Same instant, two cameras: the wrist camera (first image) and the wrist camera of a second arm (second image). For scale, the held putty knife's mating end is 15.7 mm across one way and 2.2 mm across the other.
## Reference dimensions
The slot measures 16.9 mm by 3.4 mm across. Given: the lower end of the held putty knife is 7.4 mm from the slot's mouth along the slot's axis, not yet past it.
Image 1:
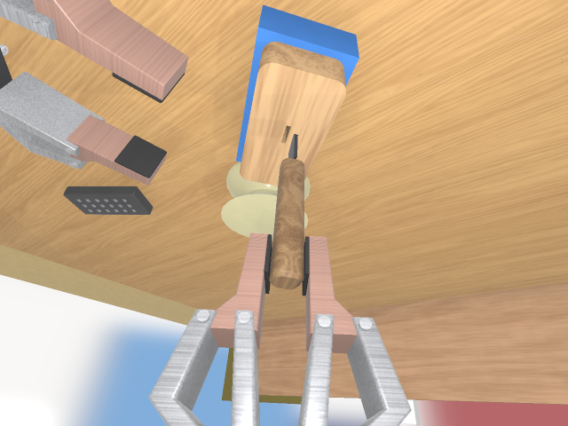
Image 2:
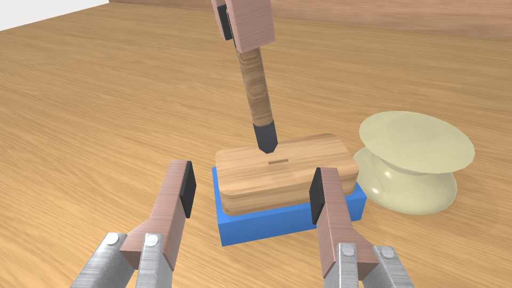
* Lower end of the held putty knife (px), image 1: (293, 137)
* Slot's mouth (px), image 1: (285, 134)
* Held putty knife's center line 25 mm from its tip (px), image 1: (292, 159)
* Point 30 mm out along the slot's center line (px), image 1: (283, 165)
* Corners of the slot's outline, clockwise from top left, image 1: (286, 125), (291, 126), (285, 143), (280, 142)
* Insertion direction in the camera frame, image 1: [0.05, -0.84, 0.54]
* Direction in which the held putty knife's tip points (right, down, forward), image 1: [0.04, -0.74, 0.67]
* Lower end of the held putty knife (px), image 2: (269, 152)
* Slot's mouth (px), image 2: (278, 161)
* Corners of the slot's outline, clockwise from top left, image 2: (267, 162), (287, 158), (289, 161), (268, 164)
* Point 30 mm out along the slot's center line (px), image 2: (278, 131)
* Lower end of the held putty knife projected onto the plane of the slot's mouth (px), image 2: (269, 159)
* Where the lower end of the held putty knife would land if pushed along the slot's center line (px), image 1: (293, 130)
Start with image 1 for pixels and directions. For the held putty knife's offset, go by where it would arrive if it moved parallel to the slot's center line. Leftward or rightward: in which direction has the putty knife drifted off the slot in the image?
Rightward
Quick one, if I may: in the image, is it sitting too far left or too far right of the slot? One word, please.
right
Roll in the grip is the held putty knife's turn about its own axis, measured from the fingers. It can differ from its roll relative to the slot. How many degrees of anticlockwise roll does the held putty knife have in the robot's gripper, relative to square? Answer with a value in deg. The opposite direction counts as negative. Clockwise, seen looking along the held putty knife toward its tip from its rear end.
-13.5
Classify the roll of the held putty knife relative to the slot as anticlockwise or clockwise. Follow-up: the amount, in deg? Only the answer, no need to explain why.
Clockwise, 0.2°
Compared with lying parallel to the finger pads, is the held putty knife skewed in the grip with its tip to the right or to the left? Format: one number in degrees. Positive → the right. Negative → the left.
0.0
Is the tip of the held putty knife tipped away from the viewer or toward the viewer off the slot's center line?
Away
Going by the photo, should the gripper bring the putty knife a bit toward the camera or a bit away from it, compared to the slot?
A bit away from the camera, 5.1 mm.
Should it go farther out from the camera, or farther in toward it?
Farther out from the camera, 5.1 mm.
